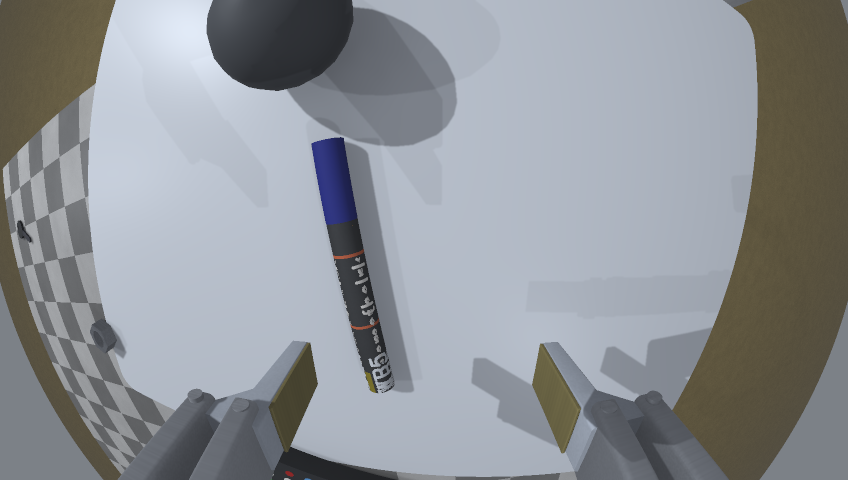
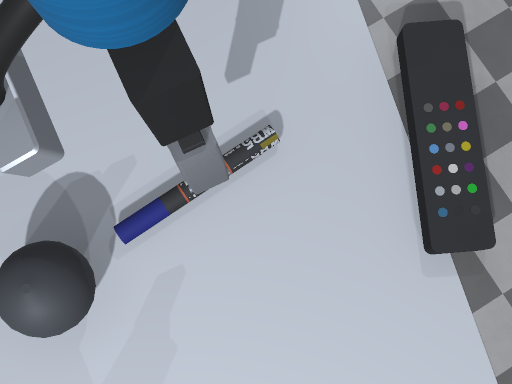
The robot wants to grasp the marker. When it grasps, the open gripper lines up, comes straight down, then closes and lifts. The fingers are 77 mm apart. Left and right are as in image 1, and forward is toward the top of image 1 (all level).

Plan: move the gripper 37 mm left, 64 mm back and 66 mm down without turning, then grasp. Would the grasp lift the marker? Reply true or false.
true

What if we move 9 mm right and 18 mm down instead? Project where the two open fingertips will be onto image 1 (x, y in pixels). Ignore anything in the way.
(349, 339) and (543, 337)

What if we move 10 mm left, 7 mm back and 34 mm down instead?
(317, 332) and (489, 335)

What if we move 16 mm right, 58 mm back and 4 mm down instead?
(374, 460) and (543, 453)

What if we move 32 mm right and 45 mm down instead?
(412, 311) and (569, 307)
